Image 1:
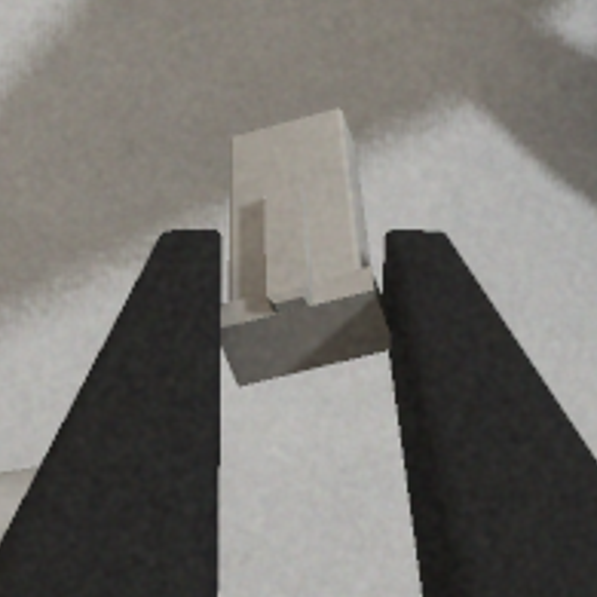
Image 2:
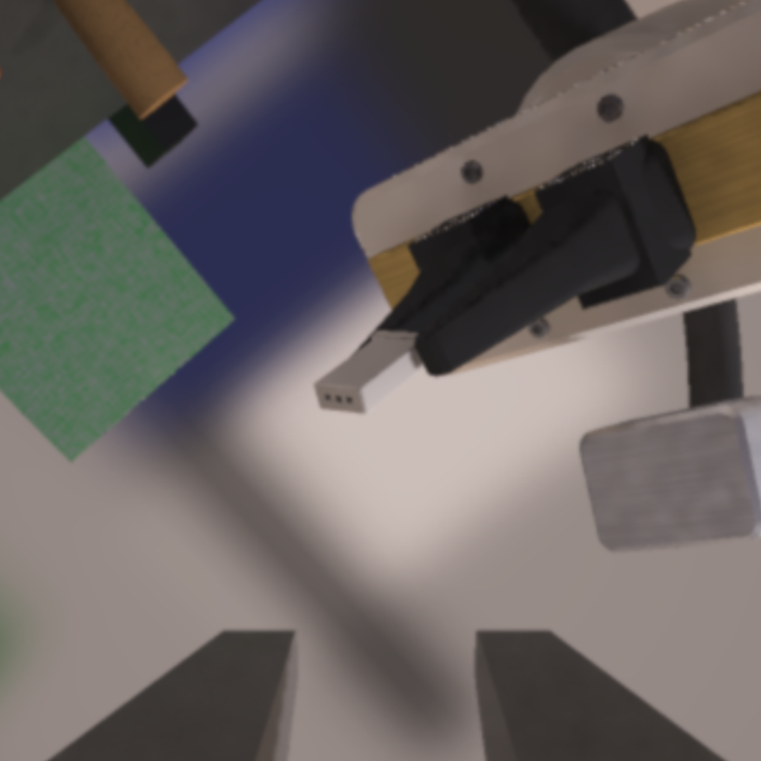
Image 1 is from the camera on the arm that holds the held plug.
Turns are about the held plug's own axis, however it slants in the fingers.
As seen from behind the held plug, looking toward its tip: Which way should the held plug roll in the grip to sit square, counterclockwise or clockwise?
clockwise
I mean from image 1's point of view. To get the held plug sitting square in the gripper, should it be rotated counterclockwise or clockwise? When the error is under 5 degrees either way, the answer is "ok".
clockwise
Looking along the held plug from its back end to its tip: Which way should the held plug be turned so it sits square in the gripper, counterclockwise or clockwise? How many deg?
18 degrees clockwise
